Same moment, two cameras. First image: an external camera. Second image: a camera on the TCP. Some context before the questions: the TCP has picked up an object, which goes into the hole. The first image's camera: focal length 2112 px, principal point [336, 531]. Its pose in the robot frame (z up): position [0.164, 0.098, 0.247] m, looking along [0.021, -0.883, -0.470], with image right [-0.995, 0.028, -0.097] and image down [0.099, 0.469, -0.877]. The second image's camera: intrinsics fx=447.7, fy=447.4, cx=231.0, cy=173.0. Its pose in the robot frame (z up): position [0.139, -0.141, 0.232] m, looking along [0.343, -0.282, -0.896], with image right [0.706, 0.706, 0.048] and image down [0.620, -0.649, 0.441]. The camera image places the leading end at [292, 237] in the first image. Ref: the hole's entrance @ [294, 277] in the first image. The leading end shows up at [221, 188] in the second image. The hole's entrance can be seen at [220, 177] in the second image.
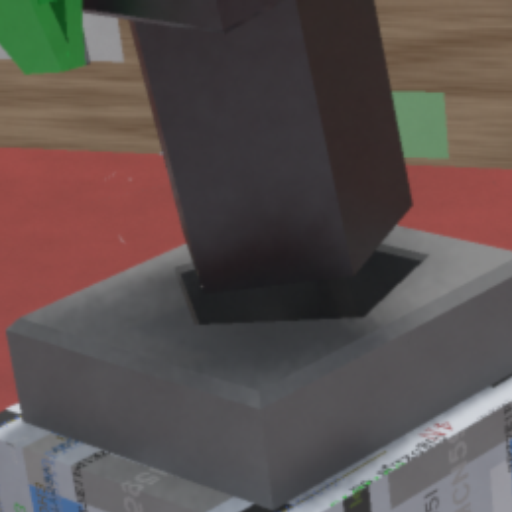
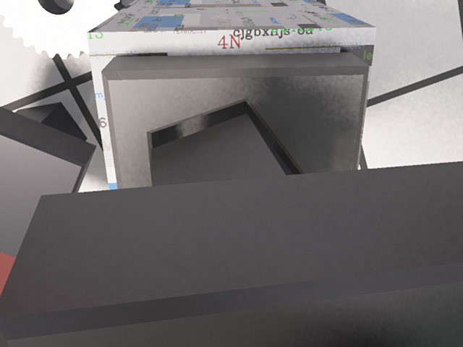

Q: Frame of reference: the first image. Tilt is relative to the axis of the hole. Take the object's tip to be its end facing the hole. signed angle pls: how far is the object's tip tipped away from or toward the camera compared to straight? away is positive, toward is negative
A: +5°
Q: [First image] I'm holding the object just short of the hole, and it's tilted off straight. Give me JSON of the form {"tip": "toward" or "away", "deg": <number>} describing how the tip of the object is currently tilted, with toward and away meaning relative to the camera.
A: {"tip": "away", "deg": 5}
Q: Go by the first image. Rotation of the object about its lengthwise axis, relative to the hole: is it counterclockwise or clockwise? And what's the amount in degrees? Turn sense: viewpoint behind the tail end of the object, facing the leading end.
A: Clockwise, 1°
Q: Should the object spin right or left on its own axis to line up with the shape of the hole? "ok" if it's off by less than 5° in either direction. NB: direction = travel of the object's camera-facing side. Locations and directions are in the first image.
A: ok
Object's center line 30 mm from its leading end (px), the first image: [244, 25]
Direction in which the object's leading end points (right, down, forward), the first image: [0.19, 0.82, 0.54]
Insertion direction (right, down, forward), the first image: [0.10, 0.88, 0.47]
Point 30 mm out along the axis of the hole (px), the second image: [225, 260]
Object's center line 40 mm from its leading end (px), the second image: [268, 331]
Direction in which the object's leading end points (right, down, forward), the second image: [-0.18, -0.44, 0.88]
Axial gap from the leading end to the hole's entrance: 6 mm
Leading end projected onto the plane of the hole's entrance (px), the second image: [220, 176]
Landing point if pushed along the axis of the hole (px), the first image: [296, 277]
